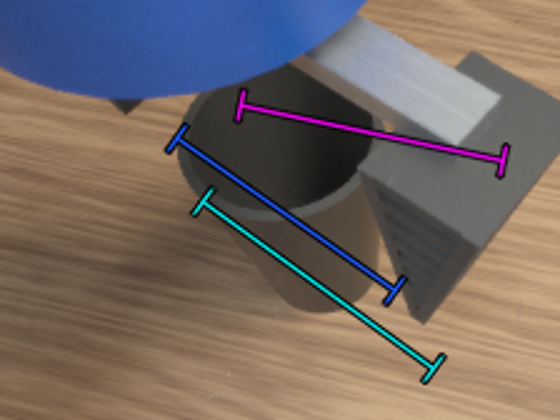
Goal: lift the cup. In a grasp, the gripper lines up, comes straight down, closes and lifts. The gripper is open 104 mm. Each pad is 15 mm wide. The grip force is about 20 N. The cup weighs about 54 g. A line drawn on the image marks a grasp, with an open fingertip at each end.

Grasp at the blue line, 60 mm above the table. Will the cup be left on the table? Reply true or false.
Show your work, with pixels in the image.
Open fingertips: [177, 138] and [395, 290]
Way in: clear.
The fingers overlap it by 33 mm from their tips.
Width at the pads: 64 mm
Once gripped, the pads press on it head-on.
Weight: about 54 g
Center of mass: [306, 209], 11 mm horizontally from the middle of where it's gripped
The pads can hold that.
Answer: false
